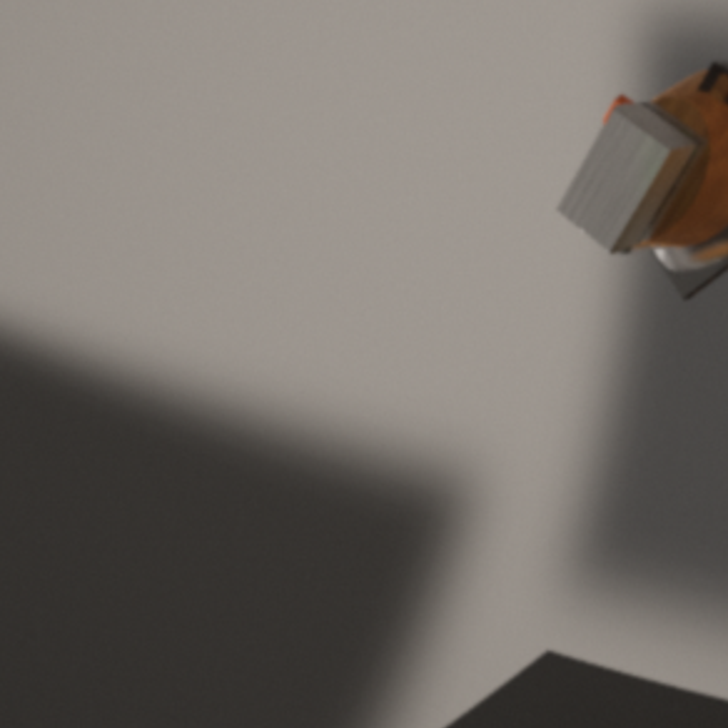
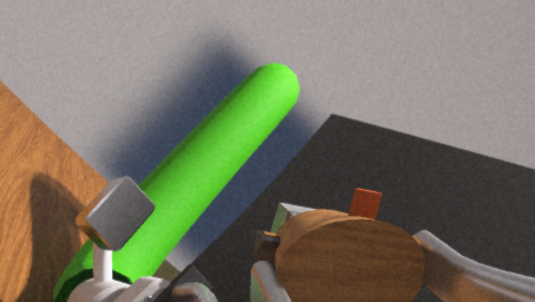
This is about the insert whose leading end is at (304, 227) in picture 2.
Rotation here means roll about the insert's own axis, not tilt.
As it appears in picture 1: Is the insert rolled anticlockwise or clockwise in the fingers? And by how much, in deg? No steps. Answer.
18° anticlockwise
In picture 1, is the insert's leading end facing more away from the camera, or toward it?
Toward
